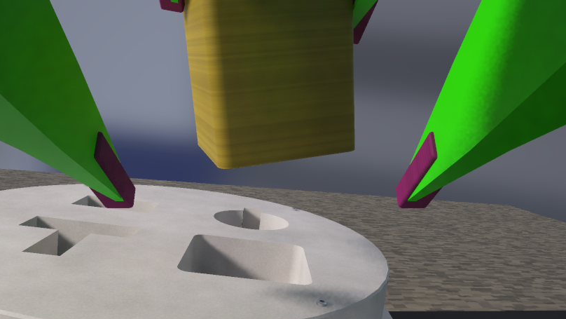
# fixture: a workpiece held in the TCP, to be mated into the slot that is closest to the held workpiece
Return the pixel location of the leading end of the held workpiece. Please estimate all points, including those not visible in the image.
(270, 146)
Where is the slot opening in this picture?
(247, 256)
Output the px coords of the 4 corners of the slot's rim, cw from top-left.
(195, 233), (302, 245), (313, 286), (175, 270)
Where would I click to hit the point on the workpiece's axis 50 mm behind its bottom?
(262, 32)
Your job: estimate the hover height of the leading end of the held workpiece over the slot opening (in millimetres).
56.6 mm
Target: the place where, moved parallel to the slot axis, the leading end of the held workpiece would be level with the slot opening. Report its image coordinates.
(256, 263)
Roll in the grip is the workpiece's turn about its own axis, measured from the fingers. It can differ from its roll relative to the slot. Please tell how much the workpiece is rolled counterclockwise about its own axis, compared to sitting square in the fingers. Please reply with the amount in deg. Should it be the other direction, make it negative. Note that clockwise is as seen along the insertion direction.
18
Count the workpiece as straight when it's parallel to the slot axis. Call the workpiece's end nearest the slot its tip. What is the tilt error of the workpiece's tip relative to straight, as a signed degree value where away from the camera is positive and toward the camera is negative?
+8°
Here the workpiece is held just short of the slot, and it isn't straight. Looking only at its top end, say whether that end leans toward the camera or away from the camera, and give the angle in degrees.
Toward the camera, 8°
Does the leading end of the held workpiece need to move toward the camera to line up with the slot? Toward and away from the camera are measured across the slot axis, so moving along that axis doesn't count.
no
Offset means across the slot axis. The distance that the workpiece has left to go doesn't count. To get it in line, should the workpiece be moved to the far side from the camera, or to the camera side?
To the far side from the camera, 8.5 mm.
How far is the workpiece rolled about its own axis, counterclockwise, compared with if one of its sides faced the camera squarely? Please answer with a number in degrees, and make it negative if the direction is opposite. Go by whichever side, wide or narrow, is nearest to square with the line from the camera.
17
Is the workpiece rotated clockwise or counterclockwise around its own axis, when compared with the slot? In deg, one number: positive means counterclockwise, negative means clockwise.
17
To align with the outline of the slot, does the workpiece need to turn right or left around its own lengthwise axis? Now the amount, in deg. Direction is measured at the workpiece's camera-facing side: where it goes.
left, 17°
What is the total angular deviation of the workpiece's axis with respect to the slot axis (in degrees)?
13°
